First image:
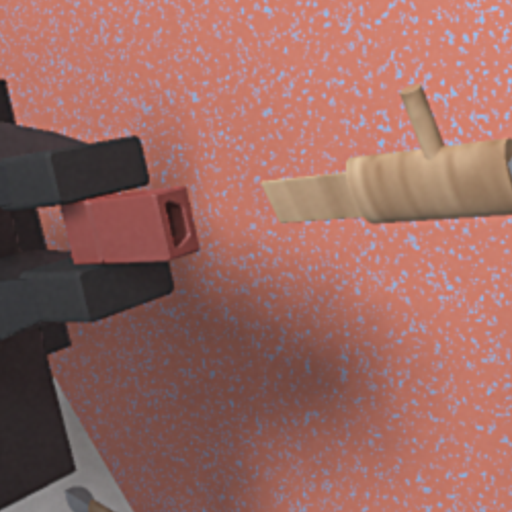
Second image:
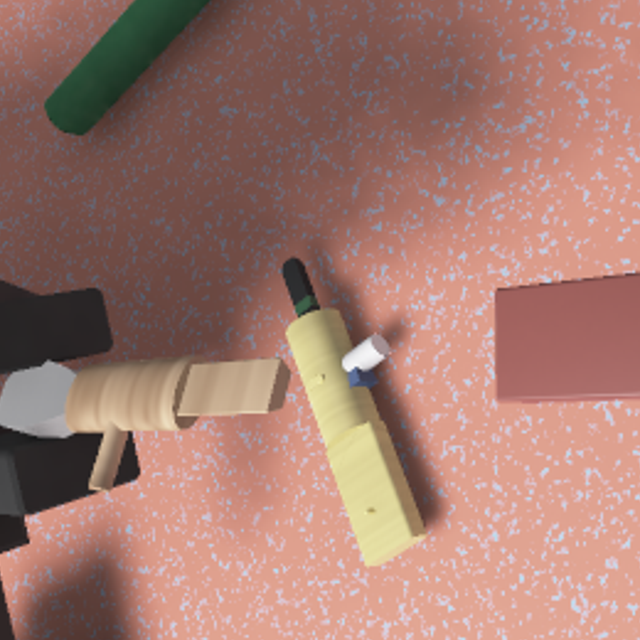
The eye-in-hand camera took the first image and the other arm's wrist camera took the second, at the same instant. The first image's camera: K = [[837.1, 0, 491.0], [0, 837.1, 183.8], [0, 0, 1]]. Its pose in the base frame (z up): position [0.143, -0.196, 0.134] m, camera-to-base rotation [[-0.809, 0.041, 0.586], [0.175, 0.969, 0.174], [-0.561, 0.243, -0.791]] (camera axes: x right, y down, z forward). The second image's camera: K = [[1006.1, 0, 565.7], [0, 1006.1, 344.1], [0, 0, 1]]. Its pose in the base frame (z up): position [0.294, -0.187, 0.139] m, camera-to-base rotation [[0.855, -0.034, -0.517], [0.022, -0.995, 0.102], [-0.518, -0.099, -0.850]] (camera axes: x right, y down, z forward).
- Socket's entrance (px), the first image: [178, 222]
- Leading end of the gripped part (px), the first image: [275, 199]
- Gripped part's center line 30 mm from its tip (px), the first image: [488, 179]
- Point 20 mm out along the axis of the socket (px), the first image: [279, 214]
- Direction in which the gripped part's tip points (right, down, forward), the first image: [-0.84, 0.07, 0.54]
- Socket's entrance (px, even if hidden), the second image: [513, 347]
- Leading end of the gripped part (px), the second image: [280, 387]
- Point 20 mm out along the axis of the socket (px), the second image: [347, 359]
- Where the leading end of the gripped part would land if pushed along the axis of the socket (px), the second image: [481, 376]
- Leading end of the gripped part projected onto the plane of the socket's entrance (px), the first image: [147, 211]
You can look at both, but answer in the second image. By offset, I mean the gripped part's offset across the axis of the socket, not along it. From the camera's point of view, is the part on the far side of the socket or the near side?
The near side
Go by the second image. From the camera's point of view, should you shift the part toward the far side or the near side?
The far side
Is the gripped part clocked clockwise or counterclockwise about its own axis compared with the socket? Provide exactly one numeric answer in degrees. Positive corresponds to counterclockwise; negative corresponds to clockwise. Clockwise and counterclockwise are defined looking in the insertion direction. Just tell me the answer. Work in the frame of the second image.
17
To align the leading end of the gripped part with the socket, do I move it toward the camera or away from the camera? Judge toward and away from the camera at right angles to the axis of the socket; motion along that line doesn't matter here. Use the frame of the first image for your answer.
Away
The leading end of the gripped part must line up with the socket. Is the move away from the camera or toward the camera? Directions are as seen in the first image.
Away
